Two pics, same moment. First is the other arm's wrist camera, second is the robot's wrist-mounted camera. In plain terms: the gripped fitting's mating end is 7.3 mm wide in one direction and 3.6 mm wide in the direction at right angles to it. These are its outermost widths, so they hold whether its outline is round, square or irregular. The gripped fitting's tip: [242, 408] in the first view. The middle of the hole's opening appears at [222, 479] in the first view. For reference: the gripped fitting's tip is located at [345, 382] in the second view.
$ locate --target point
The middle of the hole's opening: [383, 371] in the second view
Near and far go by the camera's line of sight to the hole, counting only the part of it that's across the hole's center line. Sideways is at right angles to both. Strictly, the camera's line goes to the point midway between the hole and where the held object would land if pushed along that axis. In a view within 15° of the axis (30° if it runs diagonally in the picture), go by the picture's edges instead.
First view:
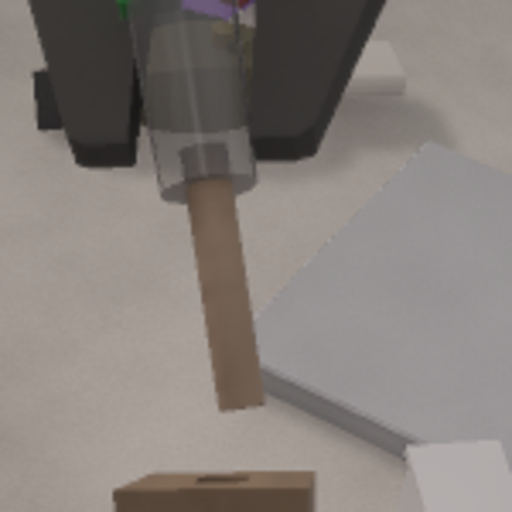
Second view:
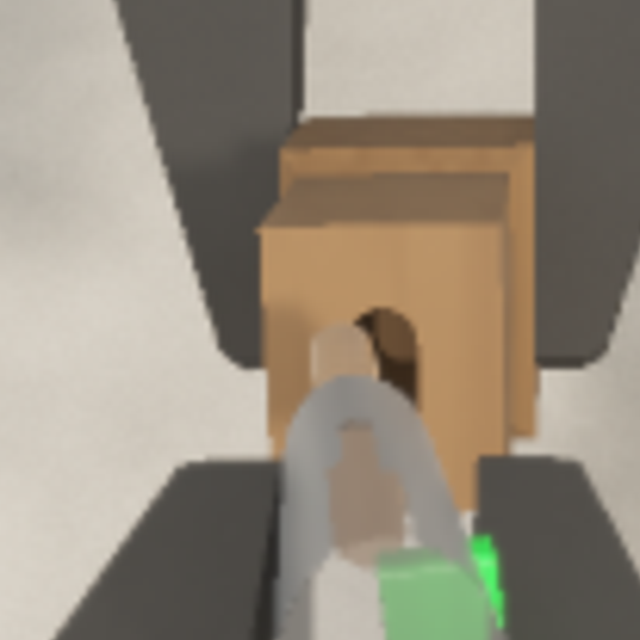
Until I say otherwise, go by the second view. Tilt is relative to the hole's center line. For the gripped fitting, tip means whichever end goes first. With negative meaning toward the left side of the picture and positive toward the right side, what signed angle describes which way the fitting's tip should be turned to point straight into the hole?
+8.0°

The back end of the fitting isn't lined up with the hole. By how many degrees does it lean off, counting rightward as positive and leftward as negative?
+8.0°

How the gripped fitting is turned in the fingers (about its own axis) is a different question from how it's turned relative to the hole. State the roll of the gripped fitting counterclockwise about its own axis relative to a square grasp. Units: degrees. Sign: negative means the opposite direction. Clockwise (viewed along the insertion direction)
5.2

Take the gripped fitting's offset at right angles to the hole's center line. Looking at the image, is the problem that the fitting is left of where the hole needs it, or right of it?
It's left of it.

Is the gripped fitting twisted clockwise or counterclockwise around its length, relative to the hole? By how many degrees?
Counterclockwise, 5.3 deg
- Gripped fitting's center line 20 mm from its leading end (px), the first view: [205, 163]
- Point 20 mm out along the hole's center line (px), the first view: [220, 230]
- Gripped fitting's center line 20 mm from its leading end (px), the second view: [363, 492]
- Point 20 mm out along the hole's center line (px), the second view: [350, 469]
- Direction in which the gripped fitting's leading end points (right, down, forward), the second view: [-0.13, -0.34, 0.93]
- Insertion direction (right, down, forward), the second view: [0.01, -0.33, 0.94]
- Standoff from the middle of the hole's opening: 5.6 mm
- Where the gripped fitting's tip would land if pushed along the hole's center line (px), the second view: [355, 358]
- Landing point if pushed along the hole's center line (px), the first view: [243, 479]

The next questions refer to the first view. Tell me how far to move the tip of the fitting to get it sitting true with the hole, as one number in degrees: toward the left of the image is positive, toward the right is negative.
8.0°
